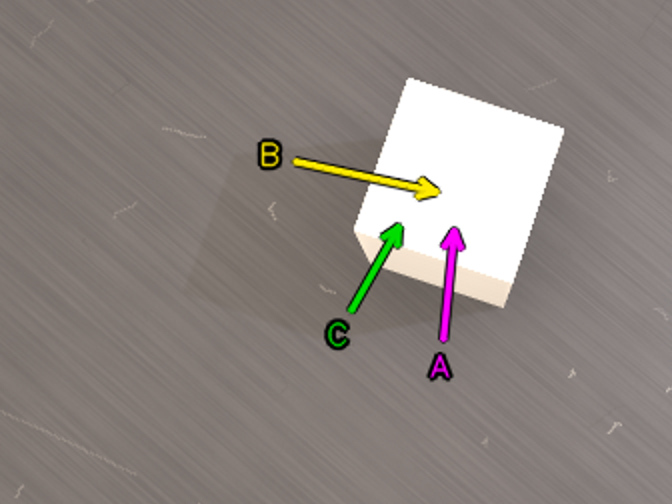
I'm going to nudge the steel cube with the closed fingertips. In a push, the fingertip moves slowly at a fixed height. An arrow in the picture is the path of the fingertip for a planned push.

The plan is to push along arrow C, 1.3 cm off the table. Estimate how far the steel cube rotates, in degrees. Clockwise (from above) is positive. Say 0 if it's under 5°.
19
